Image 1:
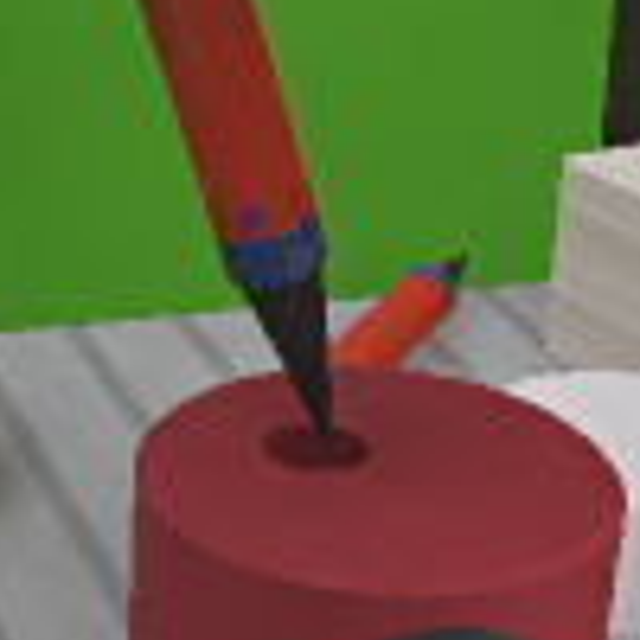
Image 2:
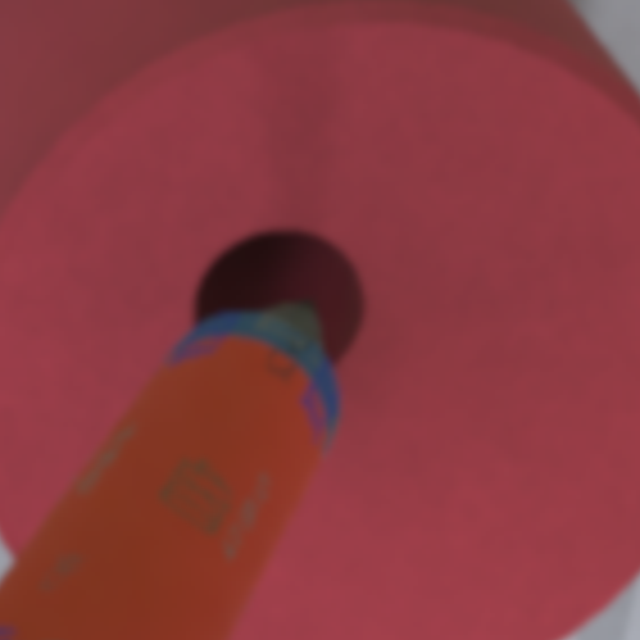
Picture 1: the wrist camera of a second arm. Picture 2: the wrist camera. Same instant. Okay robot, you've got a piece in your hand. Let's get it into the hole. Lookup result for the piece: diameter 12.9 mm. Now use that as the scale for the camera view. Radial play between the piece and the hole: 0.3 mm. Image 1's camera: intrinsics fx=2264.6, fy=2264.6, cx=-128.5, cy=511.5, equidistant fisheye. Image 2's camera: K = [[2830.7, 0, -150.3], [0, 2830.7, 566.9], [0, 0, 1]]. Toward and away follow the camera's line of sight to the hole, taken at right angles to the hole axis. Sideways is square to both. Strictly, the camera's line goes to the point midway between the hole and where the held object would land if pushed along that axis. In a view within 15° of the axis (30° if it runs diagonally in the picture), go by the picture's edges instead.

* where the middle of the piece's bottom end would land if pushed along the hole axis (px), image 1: [329, 443]
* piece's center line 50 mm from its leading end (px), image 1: [219, 76]
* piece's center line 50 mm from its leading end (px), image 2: [174, 518]
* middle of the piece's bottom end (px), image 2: [307, 306]
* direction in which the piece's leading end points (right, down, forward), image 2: [0.31, -0.35, 0.89]
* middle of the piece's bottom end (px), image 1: [330, 441]
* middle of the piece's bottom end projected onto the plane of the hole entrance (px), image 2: [307, 304]
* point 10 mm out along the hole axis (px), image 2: [294, 360]
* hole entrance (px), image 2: [278, 310]
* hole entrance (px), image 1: [315, 447]

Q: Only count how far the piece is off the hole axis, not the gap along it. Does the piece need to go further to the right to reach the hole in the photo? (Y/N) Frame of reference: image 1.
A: N

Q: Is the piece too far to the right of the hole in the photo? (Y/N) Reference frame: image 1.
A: Y
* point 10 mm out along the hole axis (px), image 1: [320, 374]

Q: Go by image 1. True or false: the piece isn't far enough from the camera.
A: False

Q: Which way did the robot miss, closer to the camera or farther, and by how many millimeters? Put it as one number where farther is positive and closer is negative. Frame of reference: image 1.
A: +1.4 mm
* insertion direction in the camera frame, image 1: [0.02, 0.89, 0.46]
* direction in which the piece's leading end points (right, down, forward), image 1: [0.34, 0.84, 0.42]

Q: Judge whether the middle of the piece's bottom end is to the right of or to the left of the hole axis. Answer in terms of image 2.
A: right

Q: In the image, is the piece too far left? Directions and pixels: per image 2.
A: No

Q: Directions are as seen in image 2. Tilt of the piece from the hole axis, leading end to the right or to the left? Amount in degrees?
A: right, 14°

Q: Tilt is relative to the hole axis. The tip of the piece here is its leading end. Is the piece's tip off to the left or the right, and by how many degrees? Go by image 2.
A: The right, 14°
